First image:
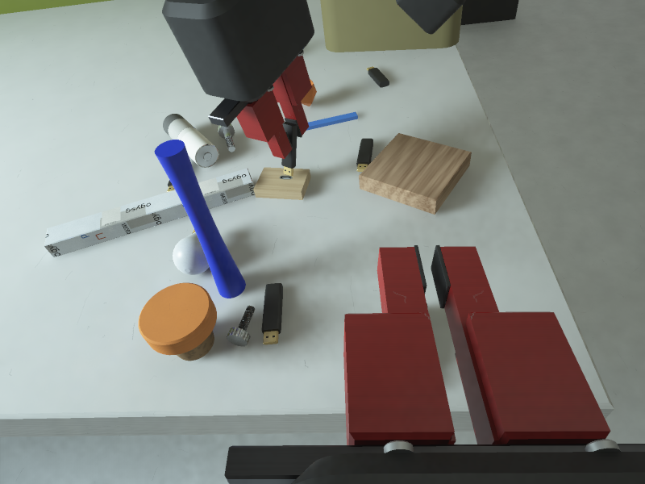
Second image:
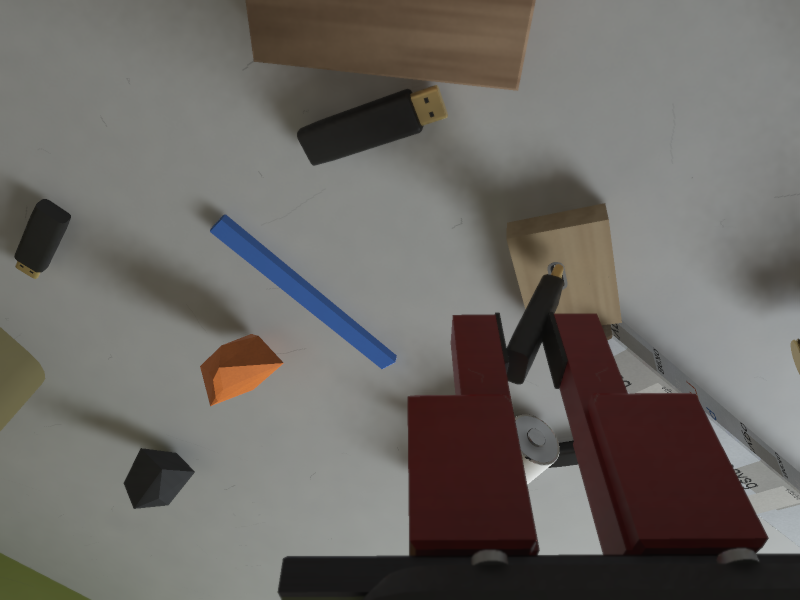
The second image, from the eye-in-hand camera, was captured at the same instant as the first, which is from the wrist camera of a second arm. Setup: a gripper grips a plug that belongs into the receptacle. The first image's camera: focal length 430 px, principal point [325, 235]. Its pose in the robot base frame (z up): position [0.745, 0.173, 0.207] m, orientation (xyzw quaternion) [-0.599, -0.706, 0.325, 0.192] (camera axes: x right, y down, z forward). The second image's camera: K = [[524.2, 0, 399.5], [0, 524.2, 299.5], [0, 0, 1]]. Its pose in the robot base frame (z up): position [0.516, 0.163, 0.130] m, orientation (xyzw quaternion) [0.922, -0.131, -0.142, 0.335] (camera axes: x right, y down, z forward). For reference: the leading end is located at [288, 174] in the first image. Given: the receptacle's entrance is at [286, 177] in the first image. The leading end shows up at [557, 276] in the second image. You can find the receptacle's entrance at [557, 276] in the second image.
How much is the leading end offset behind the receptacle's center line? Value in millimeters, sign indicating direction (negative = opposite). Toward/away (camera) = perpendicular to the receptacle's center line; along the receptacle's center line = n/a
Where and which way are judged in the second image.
-2.4

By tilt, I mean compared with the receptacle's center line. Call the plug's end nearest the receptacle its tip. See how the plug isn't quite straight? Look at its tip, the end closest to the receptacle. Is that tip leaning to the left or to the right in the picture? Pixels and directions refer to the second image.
Right

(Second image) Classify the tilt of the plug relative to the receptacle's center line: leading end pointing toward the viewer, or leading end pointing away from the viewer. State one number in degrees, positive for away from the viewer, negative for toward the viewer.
6

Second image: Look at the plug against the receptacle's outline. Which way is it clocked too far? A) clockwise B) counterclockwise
A

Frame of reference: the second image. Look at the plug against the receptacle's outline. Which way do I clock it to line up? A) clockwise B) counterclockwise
B
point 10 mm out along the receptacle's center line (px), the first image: [283, 166]
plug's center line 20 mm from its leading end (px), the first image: [289, 149]
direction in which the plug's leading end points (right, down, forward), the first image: [-0.07, 0.84, 0.54]
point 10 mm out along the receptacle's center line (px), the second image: [559, 299]
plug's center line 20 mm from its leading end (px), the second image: [537, 318]
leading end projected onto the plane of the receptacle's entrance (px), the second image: [556, 269]
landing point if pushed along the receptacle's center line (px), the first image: [289, 177]

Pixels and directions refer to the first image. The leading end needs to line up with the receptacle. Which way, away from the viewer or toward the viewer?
away

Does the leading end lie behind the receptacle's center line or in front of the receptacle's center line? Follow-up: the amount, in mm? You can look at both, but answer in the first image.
in front, 1.1 mm
